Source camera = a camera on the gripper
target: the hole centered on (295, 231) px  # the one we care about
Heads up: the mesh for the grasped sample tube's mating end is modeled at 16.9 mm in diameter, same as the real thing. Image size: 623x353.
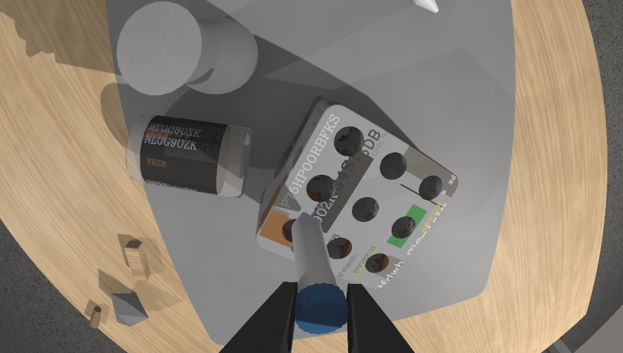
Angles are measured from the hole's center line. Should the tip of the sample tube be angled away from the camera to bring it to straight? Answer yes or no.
yes
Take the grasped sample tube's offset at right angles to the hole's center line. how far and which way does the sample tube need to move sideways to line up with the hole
6 mm left
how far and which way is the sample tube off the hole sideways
6 mm right
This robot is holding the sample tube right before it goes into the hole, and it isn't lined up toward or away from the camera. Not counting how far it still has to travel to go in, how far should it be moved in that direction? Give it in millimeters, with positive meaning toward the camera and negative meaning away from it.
-13 mm
